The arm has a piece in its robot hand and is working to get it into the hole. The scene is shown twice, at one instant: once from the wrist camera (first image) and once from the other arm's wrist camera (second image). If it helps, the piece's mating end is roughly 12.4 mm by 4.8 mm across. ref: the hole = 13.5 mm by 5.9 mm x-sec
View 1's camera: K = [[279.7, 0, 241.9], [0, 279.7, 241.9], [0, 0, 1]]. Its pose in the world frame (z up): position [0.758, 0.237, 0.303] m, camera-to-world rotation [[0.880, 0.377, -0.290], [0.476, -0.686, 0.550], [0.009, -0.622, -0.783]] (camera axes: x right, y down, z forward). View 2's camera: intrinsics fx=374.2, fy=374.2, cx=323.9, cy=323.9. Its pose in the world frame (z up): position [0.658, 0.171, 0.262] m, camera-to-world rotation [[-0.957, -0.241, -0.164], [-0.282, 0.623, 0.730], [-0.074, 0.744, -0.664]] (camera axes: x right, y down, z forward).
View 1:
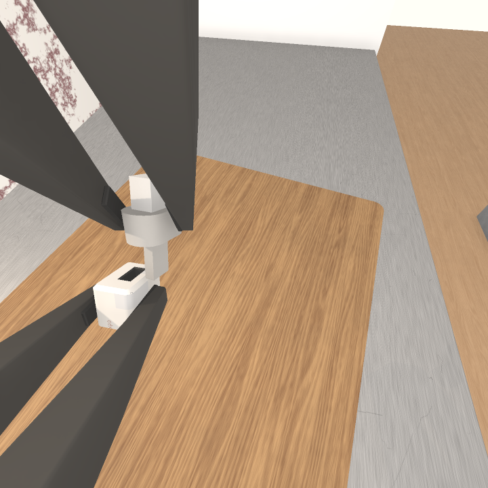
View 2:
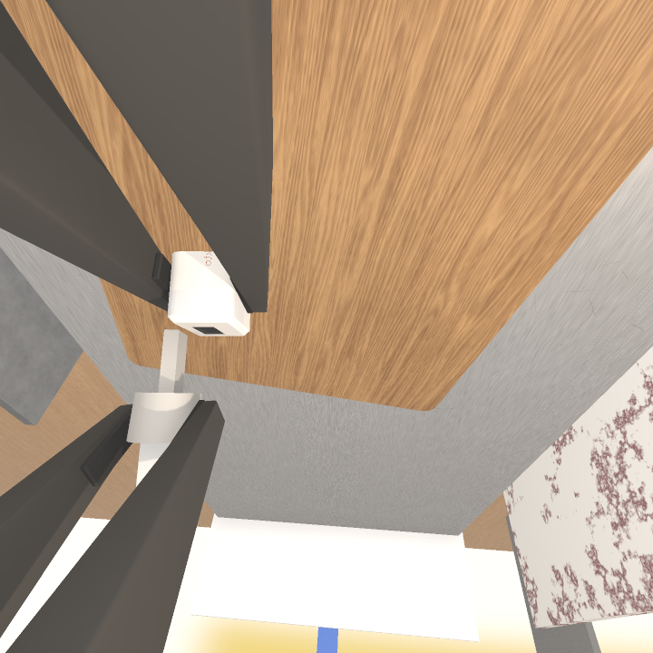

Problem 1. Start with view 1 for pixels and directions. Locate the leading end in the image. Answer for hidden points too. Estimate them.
(157, 274)
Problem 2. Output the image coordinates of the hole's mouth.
(132, 273)
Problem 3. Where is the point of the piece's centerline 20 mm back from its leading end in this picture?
(155, 237)
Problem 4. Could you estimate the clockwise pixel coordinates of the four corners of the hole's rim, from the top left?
(119, 278), (134, 267), (145, 268), (130, 280)
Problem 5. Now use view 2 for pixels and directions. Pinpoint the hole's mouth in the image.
(209, 330)
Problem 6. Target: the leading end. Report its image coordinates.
(176, 332)
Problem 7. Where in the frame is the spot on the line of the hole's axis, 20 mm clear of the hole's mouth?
(205, 390)
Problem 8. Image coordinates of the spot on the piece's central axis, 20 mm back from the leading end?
(171, 390)
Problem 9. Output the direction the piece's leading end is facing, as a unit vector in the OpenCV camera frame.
[0.01, -0.98, 0.19]
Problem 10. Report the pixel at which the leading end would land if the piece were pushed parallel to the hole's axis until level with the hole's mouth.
(176, 332)
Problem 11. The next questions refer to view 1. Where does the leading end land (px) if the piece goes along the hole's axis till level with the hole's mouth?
(157, 274)
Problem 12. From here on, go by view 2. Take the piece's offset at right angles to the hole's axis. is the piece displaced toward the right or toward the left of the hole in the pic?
toward the left
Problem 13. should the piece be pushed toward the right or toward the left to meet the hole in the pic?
toward the right
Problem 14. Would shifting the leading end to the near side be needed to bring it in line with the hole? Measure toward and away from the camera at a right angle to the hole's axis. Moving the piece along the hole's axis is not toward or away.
yes
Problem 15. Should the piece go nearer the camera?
Yes
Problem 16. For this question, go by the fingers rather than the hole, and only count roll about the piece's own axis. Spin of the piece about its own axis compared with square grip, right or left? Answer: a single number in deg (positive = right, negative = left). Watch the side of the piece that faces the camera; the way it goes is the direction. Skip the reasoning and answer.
21
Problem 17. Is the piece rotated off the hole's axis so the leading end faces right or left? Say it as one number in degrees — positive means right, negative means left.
1
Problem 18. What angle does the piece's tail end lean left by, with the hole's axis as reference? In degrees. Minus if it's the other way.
1
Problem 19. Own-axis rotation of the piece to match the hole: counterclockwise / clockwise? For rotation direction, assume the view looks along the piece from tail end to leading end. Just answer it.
counterclockwise
